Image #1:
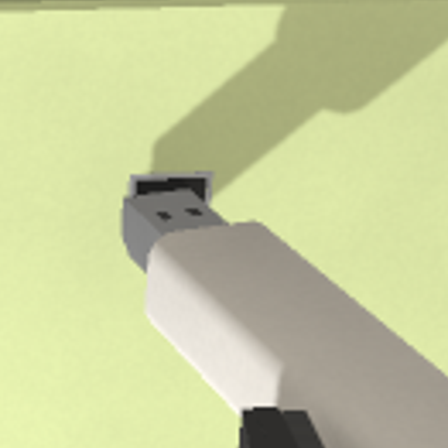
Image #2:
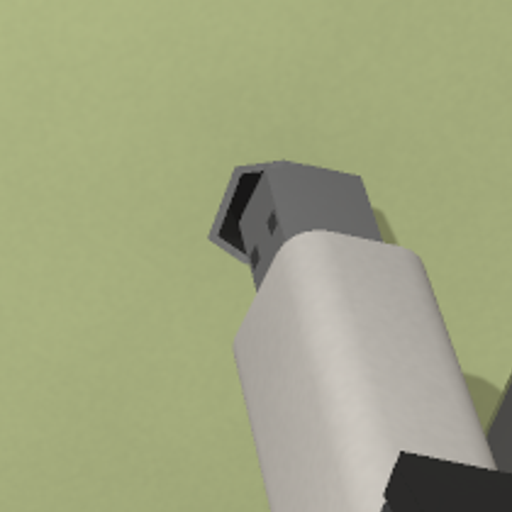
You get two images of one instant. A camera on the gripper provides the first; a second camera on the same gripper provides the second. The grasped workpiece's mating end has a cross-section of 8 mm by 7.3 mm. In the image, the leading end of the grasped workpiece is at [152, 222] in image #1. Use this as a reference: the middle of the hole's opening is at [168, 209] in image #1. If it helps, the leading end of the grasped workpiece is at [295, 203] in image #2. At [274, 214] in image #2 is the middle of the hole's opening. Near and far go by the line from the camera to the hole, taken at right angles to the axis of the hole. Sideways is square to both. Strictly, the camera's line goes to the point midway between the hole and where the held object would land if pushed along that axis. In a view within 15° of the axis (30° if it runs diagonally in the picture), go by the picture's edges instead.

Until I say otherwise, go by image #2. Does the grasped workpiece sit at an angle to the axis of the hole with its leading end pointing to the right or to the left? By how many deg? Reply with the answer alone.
right, 7°

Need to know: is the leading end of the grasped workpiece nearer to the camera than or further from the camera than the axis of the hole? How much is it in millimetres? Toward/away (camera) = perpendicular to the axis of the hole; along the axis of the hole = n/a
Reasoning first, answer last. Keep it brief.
Image #2: leading end at [295, 203], hole at [274, 214]
Image #1: leading end at [152, 222], hole at [168, 209]
Let g be the gap along the axis, d the offset away from image #2's camera, and s the offset to the right in image #2
s ≈ 1.9 mm
In image #2 it looks -0.1 mm out along the axis: 0.53 g + 0.85 d - 0.01 s = -0.1
In image #1 it looks -2.3 mm across the axis (right is positive): 0.99 d - 0.16 s = -2.3
Solving: g = 3.1 mm, d = -2.0 mm
Answer: nearer, 2.0 mm

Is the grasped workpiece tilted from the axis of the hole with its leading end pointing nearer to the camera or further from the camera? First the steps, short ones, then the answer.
Leading end at [295, 203]
30 mm back along its center line: [377, 482]
If it were straight, that would be at [412, 419]
The difference has a component of 49.0 px further from the camera
At about 12.38 px/mm, that's 49.0 / 12.38 = 4.0 mm
Its back end leans asin(4.0 / 30) = 8° that way, so its leading end points nearer to the camera
Answer: nearer

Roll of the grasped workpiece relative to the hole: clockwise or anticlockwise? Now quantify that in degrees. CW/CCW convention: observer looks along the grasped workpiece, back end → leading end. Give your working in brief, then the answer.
Across its leading end, its midline runs from [251, 194] to [340, 213]
Matched to the hole, that would run from [251, 193] to [340, 213]
So it's rolled about 0°
Answer: 0°

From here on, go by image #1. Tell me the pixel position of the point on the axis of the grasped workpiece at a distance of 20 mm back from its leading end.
[244, 307]

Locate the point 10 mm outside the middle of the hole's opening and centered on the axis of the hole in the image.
[195, 249]

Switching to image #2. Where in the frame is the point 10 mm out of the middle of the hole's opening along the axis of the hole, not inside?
[306, 277]

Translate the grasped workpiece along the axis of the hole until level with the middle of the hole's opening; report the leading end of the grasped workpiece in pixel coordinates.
[285, 184]

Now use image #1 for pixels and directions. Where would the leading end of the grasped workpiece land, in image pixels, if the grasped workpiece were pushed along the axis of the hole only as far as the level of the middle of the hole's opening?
[145, 210]
